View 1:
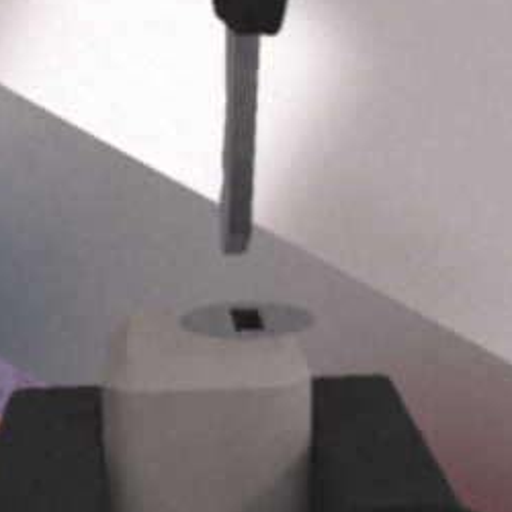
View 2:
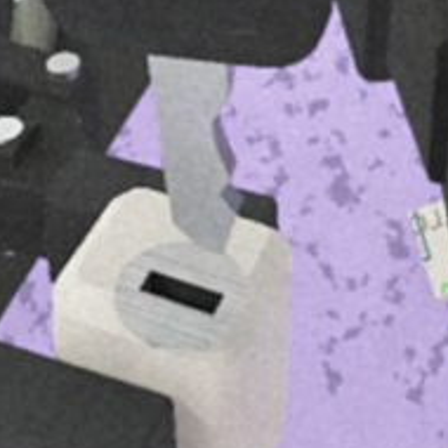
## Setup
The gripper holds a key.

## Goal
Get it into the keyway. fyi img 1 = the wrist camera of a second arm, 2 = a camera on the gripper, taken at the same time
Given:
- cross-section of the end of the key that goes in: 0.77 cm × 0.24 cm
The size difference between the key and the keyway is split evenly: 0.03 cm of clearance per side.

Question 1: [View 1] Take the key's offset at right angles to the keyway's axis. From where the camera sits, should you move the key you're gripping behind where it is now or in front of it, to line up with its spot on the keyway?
In front
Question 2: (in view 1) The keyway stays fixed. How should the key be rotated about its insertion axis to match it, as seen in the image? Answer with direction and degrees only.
clockwise 4.0 degrees
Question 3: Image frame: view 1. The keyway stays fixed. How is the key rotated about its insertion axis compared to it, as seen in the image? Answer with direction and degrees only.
counterclockwise 4.0 degrees
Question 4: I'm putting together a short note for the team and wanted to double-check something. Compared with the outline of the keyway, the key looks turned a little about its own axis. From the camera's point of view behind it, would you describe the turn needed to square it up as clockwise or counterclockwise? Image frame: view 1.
Clockwise
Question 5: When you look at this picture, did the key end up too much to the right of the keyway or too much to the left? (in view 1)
left
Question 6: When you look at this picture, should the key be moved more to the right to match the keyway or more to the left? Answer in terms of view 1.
right
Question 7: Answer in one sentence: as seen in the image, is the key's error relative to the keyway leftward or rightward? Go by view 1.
Its error is leftward.
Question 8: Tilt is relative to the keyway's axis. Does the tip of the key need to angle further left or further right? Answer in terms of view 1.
Further right
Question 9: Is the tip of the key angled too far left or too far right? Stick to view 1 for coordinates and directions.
Too far left
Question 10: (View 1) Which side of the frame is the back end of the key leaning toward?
Right
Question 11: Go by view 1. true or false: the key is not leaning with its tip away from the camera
false
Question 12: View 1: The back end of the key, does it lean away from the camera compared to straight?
No
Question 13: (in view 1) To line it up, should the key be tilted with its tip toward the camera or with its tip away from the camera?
Tilt it 5.8° with its tip toward the camera.
